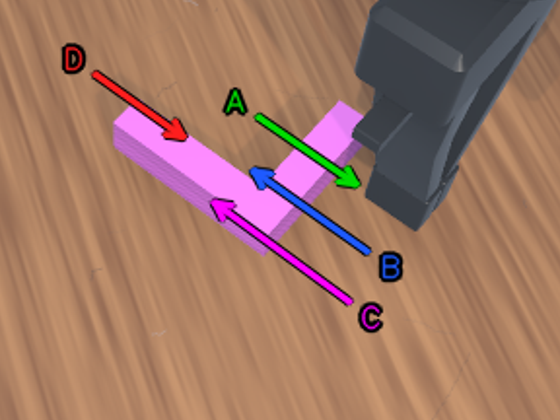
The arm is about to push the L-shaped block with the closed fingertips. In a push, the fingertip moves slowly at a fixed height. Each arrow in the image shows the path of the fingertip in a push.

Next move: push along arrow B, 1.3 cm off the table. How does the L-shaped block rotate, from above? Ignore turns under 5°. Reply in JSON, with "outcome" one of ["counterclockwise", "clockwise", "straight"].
{"outcome": "straight"}
